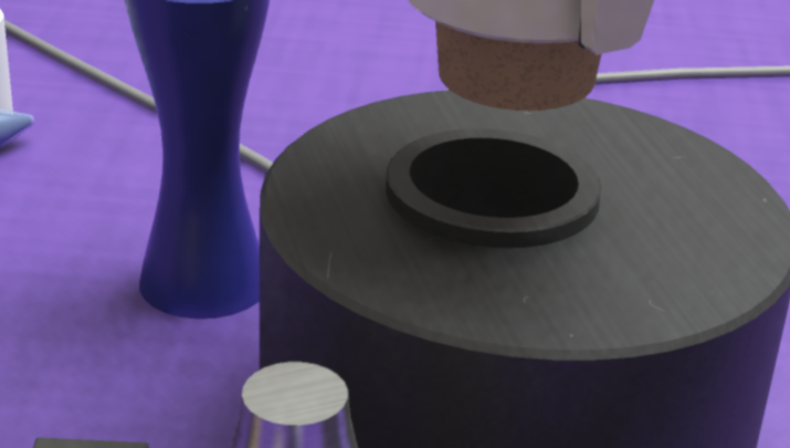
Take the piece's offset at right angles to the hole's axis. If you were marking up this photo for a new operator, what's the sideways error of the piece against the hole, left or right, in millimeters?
Right, 2 mm

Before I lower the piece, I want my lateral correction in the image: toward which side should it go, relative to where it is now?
The left.

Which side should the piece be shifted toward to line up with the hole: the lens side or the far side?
the lens side

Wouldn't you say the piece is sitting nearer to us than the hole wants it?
No
